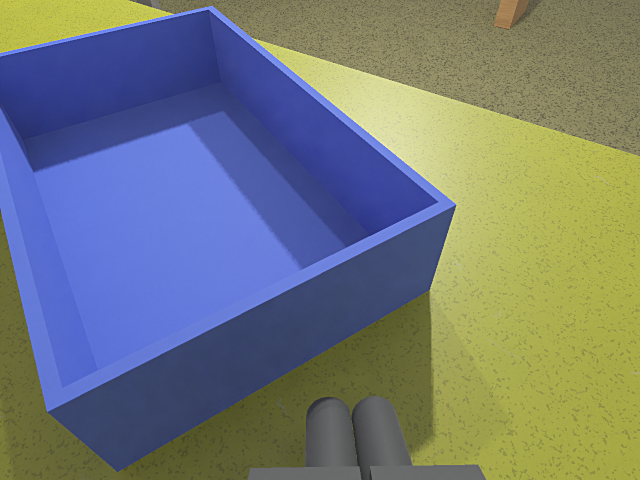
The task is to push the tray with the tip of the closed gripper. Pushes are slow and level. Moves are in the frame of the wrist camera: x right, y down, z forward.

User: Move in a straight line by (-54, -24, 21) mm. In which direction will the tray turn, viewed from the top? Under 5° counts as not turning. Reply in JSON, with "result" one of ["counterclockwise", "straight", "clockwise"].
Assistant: {"result": "clockwise"}

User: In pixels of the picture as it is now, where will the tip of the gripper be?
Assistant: (186, 319)

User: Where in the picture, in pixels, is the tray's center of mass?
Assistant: (183, 180)

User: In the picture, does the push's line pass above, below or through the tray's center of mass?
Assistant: Below it

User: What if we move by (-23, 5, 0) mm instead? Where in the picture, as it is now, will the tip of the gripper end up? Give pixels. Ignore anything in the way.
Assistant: (270, 432)
